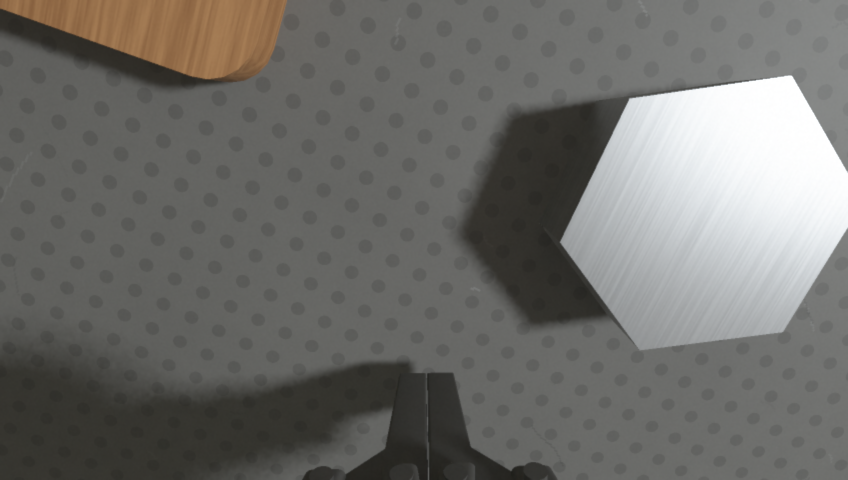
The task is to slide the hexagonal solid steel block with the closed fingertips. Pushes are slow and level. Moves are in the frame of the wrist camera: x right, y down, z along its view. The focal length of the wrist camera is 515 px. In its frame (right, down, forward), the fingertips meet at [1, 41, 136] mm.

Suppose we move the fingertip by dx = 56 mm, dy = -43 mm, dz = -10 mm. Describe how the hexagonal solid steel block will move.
It slides along with almost no turn.

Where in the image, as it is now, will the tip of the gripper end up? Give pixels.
[655, 233]

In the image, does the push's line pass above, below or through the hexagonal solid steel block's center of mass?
Through it
